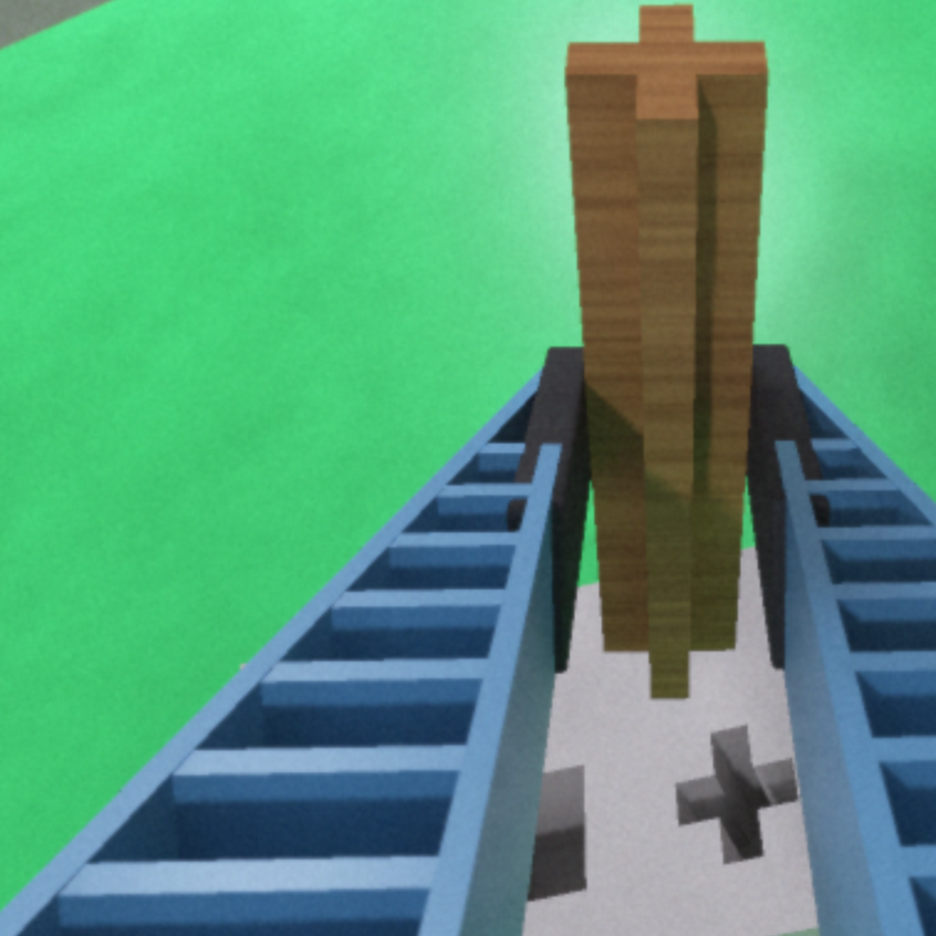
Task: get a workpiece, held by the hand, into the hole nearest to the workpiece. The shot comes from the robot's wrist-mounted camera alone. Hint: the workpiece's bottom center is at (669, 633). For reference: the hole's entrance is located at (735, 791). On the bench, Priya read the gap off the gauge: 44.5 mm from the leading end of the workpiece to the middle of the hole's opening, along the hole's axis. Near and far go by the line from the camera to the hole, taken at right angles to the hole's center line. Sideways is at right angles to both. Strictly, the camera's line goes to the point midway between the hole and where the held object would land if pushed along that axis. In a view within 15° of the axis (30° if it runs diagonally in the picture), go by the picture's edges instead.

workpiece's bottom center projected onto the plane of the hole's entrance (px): (732, 757)
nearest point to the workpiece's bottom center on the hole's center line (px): (671, 669)
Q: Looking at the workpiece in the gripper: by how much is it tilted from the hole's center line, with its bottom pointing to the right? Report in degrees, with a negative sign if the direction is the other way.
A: -13.5
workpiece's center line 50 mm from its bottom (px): (668, 425)
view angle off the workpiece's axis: 29.0 degrees
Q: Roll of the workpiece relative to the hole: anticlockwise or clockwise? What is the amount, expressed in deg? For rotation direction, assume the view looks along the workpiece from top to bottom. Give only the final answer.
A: clockwise, 4.2 degrees
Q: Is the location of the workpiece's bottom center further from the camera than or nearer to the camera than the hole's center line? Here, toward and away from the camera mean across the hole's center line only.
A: further
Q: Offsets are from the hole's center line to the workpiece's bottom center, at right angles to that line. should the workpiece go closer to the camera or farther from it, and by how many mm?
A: closer to the camera, 5 mm
